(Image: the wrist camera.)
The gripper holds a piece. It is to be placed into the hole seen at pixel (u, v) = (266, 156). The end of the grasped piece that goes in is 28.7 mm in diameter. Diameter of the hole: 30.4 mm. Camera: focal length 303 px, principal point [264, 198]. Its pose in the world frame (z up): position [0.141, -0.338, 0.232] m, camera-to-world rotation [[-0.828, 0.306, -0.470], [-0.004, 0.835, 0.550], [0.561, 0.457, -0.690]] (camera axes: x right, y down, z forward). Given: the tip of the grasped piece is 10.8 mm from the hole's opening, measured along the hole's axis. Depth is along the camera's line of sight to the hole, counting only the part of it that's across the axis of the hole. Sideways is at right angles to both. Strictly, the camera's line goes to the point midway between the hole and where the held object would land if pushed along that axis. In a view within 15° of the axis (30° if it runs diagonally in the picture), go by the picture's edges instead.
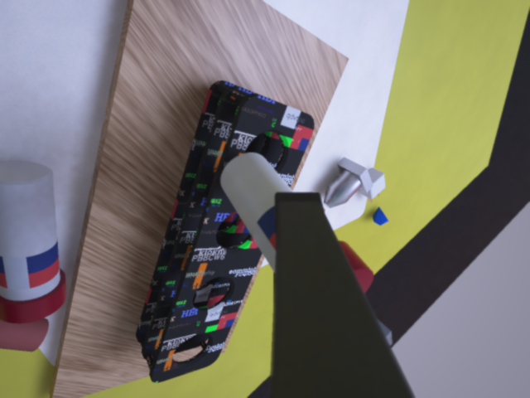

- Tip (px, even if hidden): [244, 174]
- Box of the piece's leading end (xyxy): [222, 154, 264, 192]
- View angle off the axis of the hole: 42 degrees
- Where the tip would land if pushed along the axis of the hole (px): [234, 166]

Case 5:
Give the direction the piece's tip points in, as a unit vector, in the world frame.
[-0.12, -0.15, -0.98]

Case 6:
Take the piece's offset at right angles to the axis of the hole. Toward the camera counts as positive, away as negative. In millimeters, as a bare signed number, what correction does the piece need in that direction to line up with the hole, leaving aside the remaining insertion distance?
-15.9

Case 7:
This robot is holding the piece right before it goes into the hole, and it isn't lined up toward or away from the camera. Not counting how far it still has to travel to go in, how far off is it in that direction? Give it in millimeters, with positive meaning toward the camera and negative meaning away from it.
+15.9 mm

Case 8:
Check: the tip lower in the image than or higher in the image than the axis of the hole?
Lower

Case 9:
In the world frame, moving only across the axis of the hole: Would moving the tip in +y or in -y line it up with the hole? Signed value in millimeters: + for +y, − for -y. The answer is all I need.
-0.4

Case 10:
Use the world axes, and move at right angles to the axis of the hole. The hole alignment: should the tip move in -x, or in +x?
-x

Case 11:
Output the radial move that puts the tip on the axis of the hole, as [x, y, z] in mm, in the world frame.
[-22.4, -0.4, 0.0]
